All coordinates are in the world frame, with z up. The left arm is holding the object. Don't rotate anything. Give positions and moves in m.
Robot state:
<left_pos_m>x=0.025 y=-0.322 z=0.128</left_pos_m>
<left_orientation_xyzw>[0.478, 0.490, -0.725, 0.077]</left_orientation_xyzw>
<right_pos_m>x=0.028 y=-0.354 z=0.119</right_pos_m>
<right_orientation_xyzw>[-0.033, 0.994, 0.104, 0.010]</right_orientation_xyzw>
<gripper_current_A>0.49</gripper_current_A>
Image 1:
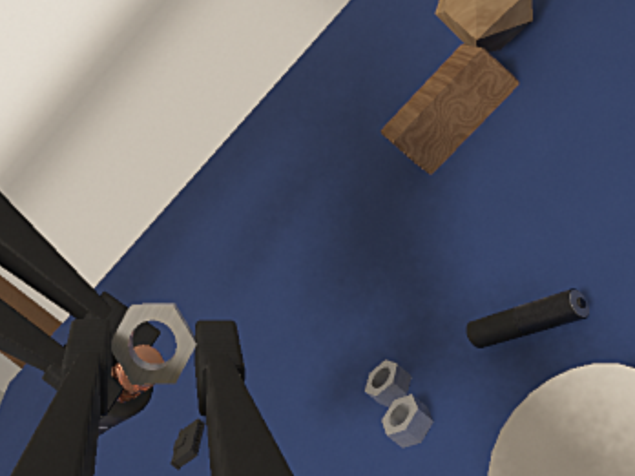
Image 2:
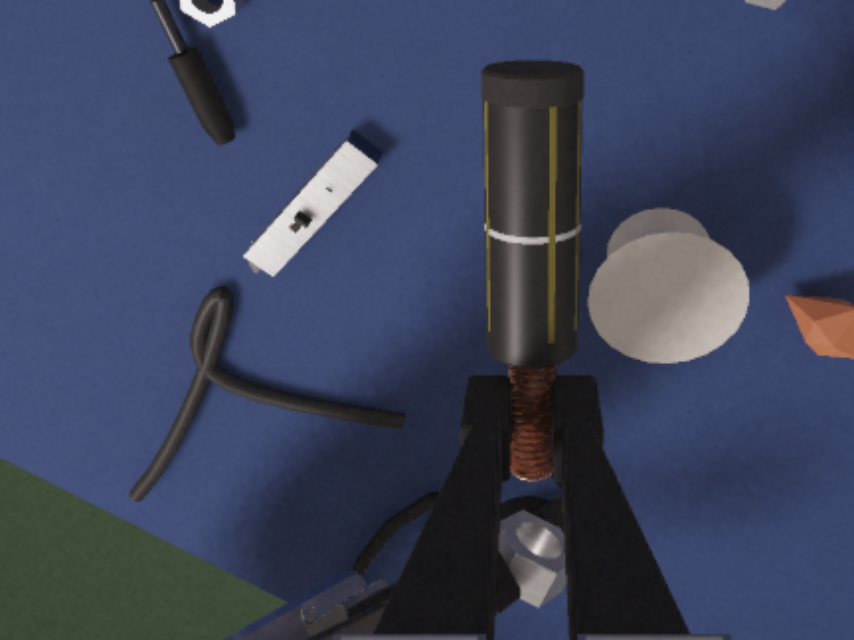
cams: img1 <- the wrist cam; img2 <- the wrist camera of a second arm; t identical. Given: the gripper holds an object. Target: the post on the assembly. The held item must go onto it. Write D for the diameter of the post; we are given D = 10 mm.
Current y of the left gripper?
-0.322
